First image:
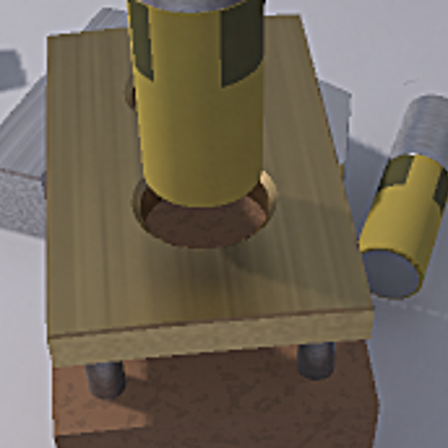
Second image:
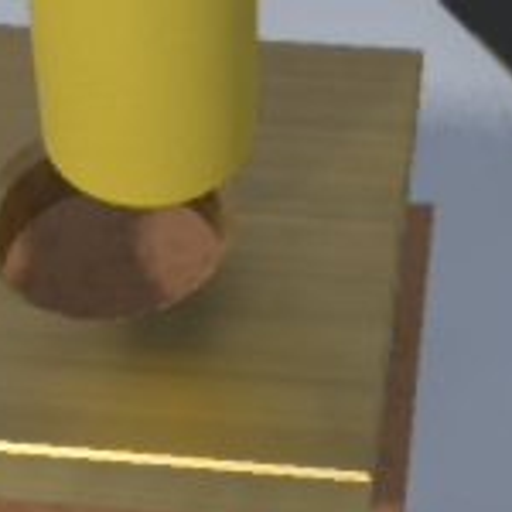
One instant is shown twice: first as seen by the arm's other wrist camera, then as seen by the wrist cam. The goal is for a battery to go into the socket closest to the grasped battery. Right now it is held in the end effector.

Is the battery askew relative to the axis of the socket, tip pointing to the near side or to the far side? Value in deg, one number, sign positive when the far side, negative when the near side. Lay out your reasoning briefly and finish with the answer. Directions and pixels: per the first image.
If it were straight, the battery would be seen about 48° from end-on
It's seen about 46° from end-on
Its back end leans 48 - 46 = 2° to the near side, so its tip points to the far side
So: +2

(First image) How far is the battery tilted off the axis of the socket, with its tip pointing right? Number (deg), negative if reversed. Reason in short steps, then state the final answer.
Tip at (203, 168)
20 mm back along its center line: (197, 39)
If it were straight, that would be at (195, 36)
The difference has a component of 1.6 px right
At about 9.4 px/mm, that's 1.6 / 9.4 = 0.2 mm
Its back end leans asin(0.2 / 20) = 1° that way, so its tip points left
So: -1

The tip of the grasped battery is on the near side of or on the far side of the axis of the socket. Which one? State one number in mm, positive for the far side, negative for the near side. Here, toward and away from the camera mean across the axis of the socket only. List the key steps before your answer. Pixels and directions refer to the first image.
The first image: tip at (203, 168), socket at (204, 198)
The second image: tip at (149, 128), socket at (107, 217)
Let g be the gap along the axis, d the offset away from the first image's camera, and s the offset to the right in the first image
s ≈ 0.0 mm
In the first image it looks 3.7 mm out along the axis: 0.72 g + 0.69 d = 3.7
In the second image it looks 3.5 mm across the axis (right is positive): -0.96 d + 0.29 s = 3.5
Solving: g = 8.6 mm, d = -3.6 mm
So: -3.6

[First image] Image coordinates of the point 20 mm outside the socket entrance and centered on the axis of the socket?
(197, 77)

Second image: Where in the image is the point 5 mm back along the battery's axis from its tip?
(146, 68)

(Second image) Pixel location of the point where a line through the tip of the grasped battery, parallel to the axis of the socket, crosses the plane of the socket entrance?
(157, 222)

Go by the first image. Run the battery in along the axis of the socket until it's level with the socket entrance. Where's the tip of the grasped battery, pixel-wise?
(205, 217)
